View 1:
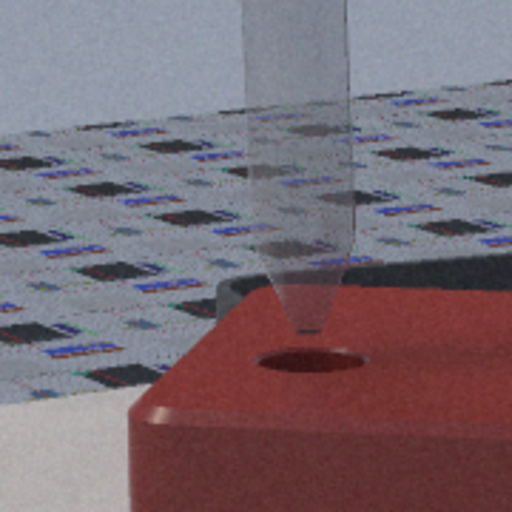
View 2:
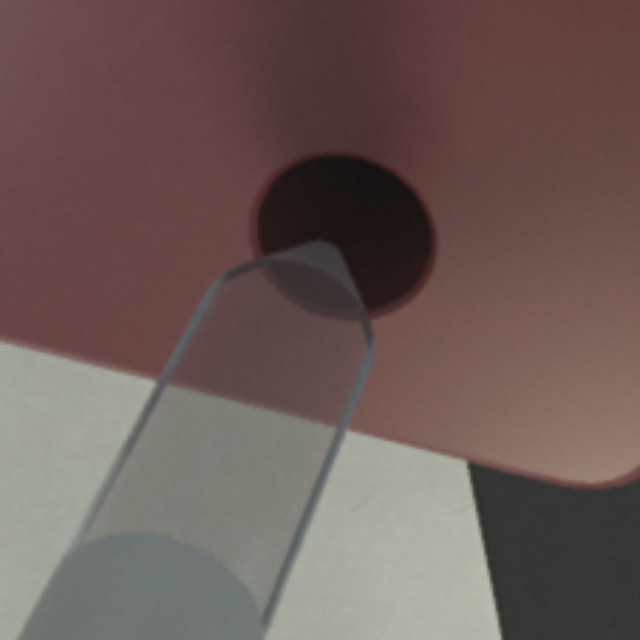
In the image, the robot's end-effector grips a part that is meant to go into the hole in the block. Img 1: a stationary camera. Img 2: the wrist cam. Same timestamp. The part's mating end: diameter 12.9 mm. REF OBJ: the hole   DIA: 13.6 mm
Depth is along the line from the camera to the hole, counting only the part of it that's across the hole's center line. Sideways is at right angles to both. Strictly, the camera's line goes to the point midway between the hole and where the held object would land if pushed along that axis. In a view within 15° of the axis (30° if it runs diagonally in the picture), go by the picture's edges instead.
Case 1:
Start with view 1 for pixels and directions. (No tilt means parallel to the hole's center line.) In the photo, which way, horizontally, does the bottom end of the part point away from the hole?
Right
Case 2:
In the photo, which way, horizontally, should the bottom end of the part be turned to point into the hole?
Left
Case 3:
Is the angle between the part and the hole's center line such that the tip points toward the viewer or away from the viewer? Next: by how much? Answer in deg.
1 degree toward
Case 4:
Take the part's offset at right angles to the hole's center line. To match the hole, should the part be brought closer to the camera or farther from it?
Closer
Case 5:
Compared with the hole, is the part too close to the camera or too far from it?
Too far
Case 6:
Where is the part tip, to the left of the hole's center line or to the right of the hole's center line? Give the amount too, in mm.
0 mm
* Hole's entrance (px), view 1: (311, 359)
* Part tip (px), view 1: (308, 332)
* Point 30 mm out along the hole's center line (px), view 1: (311, 119)
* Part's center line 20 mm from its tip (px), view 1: (301, 172)
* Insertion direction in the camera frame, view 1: [0.02, 0.94, 0.35]
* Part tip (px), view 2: (321, 259)
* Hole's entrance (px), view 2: (343, 237)
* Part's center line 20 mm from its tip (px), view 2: (256, 400)
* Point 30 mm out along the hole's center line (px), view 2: (256, 437)
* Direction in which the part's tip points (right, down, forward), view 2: [0.02, -0.50, 0.87]
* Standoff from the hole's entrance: 3 mm
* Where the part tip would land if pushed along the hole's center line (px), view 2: (330, 240)
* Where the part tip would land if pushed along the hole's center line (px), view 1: (308, 357)
